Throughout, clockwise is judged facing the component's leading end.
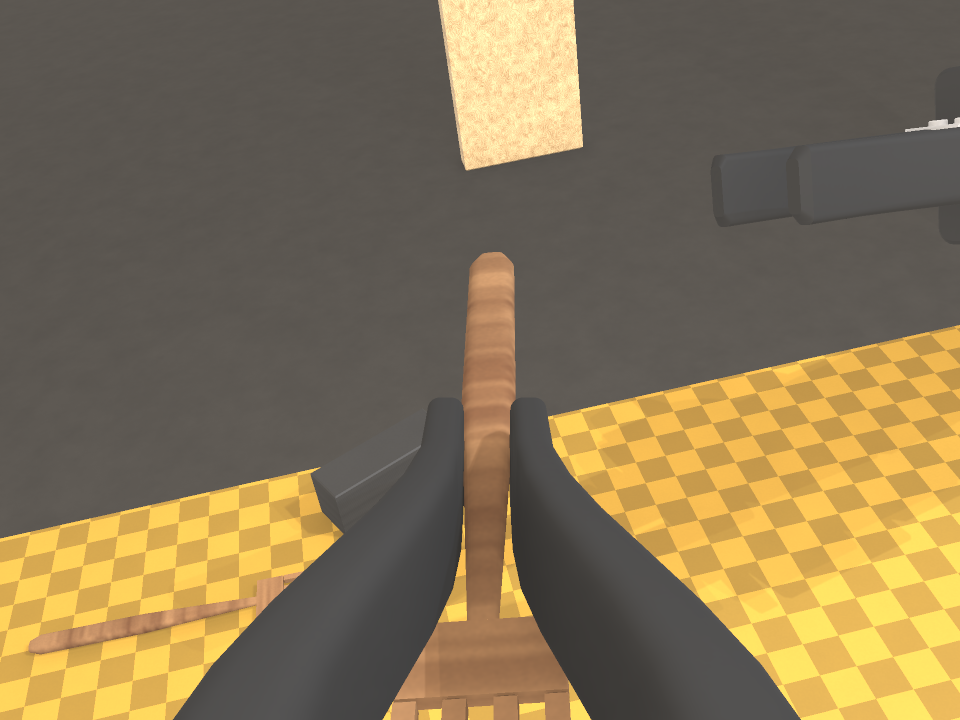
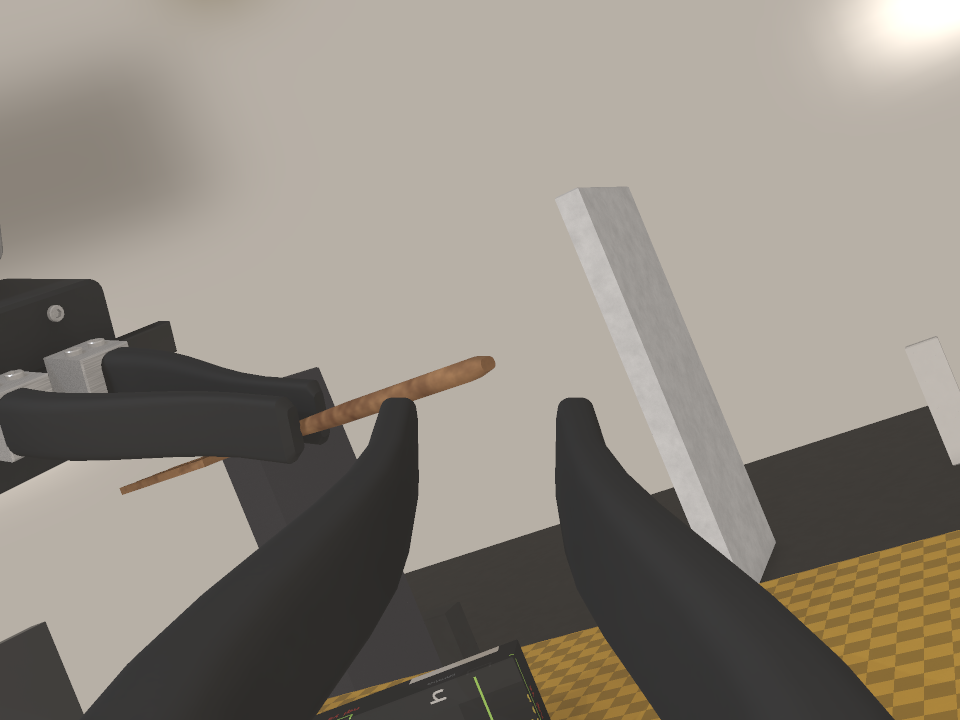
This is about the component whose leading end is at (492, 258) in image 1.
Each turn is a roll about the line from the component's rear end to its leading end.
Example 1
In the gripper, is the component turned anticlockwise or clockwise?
Clockwise
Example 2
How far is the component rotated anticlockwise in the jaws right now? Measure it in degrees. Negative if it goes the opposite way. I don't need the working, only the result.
-7
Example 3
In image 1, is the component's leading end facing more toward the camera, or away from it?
Away
